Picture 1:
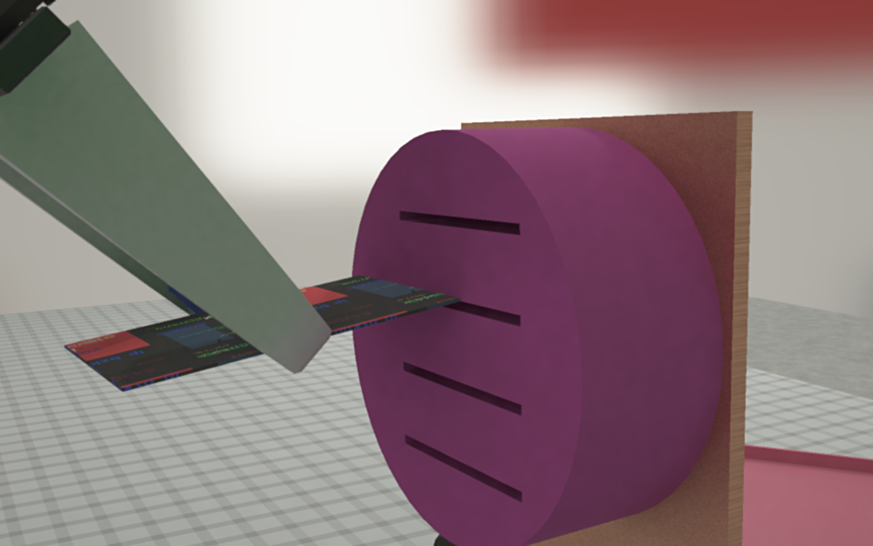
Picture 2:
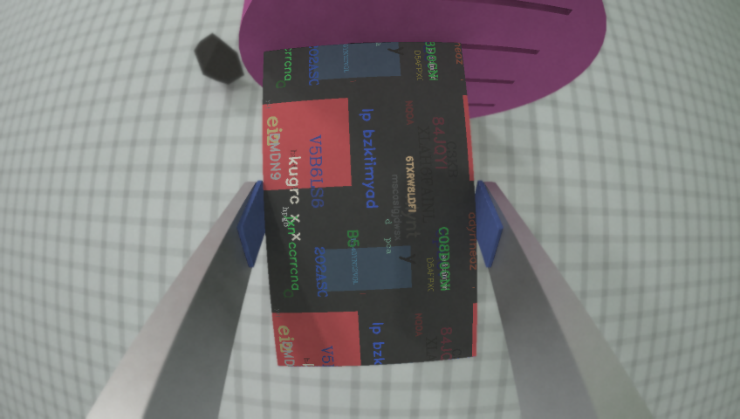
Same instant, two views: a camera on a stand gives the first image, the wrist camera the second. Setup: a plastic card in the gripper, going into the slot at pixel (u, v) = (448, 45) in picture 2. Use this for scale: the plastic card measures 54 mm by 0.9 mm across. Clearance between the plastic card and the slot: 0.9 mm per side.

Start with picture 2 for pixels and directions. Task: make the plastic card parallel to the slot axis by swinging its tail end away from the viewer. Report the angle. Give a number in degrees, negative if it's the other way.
-7
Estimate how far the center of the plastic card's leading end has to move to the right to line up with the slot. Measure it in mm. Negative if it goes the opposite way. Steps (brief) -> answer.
Leading end at (362, 43), slot at (448, 45)
Gap along the axis ≈ 0.6 mm
Pushed straight in, it lands at (362, 41)
Its miss has a component of 86.5 px to the left
Scale that way ≈ 3.66 px/mm
Offset = 86.5 / 3.66 = 23.6 mm
=> 23.6
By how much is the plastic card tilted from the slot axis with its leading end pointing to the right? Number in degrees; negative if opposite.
0
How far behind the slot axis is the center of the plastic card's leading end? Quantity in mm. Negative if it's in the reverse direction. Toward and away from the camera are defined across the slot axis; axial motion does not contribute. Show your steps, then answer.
Picture 2: leading end at (362, 43), slot at (448, 45)
Picture 1: leading end at (406, 286), slot at (455, 304)
Let g be the gap along the axis, d the offset away from picture 2's camera, and s the offset to the right in picture 2
s ≈ -23.6 mm
In picture 2 it looks -3.8 mm out along the axis: 0.85 g + 0.52 d + 0.07 s = -3.8
In picture 1 it looks -6.6 mm across the axis (down is positive): 1.0 d + 0.07 s = -6.6
Solving: g = 0.5 mm, d = -4.9 mm
=> -4.9
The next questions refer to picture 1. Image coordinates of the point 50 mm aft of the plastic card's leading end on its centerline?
(236, 329)
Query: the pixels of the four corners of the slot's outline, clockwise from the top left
(401, 286), (520, 315), (520, 326), (401, 296)
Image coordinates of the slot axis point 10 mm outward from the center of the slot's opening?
(421, 309)
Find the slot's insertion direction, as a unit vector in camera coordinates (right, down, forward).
[0.85, -0.09, 0.52]
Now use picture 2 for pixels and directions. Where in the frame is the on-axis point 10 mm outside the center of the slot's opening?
(453, 76)
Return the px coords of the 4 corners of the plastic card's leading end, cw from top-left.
(268, 50), (455, 42), (455, 43), (269, 51)
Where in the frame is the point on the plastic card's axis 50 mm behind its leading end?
(371, 231)
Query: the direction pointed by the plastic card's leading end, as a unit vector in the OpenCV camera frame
[-0.05, -1.00, 0.00]
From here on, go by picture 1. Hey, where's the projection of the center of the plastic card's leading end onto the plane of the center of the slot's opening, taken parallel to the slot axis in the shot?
(408, 286)
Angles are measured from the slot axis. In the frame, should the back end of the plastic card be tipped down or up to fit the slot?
up
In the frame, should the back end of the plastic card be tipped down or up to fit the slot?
up
